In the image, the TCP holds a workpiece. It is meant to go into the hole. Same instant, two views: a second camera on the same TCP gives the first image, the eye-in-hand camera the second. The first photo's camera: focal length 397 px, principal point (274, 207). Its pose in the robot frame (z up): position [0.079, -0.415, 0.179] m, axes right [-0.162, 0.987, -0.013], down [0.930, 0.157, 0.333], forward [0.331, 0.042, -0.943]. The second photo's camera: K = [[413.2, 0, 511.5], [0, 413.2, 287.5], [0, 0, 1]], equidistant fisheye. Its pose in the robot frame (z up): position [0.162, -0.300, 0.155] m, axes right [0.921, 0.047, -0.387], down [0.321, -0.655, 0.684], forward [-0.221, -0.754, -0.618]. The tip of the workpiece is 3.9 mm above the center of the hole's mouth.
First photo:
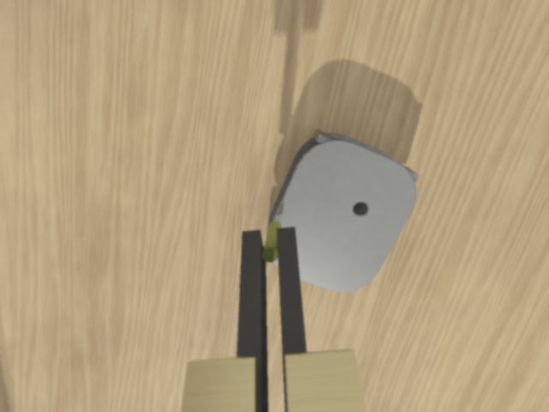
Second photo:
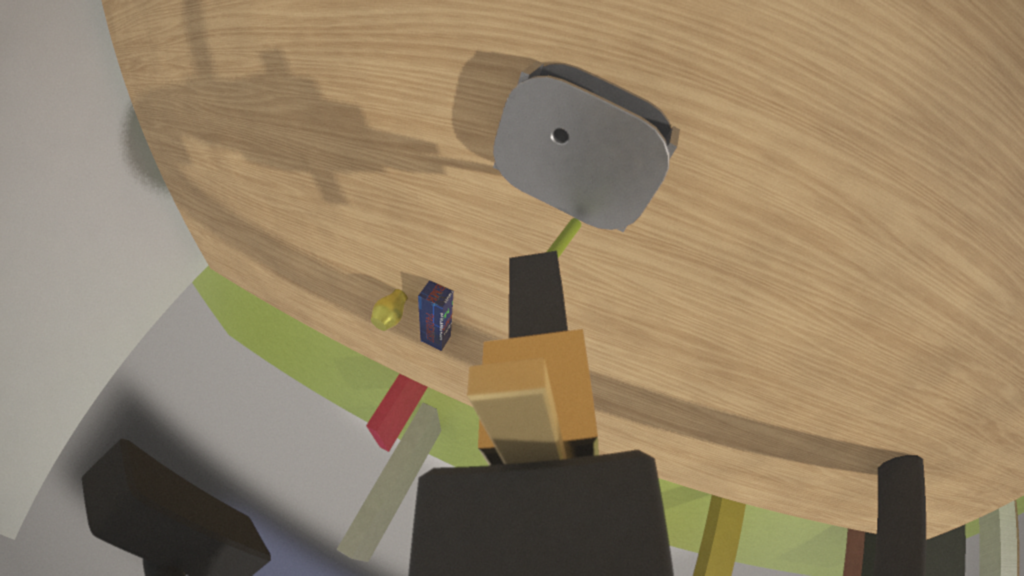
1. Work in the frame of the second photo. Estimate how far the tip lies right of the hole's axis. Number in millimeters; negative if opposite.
21.9
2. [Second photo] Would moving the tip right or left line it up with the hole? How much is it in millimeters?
21.9 mm left
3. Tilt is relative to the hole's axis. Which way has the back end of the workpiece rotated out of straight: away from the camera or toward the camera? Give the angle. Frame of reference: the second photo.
Away from the camera, 6°
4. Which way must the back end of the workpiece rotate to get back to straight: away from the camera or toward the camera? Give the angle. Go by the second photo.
Toward the camera, 6°
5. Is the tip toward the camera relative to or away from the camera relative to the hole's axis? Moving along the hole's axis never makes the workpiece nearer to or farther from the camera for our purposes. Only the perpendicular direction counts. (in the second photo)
away
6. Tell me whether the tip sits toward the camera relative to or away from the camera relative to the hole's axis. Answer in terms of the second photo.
away
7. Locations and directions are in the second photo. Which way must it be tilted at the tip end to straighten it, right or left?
left
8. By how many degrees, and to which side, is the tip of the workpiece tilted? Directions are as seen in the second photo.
7° to the right
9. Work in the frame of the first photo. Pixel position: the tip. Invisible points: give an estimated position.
(275, 226)
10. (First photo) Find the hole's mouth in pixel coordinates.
(360, 209)
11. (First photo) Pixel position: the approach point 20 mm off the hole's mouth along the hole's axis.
(371, 227)
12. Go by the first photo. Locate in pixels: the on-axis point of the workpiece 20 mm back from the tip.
(273, 239)
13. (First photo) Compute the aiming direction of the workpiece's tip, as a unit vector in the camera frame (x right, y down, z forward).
[0.04, -0.19, 0.98]
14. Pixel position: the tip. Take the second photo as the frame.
(575, 223)
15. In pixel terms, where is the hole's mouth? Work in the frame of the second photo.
(560, 136)
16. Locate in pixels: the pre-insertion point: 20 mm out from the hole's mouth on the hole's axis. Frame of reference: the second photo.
(542, 161)
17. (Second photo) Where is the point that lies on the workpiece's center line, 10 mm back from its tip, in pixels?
(565, 237)
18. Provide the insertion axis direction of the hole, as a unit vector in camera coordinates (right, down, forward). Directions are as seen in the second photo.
[0.39, -0.68, 0.62]
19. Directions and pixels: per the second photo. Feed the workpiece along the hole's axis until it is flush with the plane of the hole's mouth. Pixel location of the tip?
(578, 217)
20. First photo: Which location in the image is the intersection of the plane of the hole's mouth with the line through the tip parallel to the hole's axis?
(275, 223)
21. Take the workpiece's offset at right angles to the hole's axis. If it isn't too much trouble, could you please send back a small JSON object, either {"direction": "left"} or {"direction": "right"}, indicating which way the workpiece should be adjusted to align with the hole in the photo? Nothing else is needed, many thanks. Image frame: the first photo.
{"direction": "right"}
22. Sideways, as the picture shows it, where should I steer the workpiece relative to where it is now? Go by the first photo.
Further right
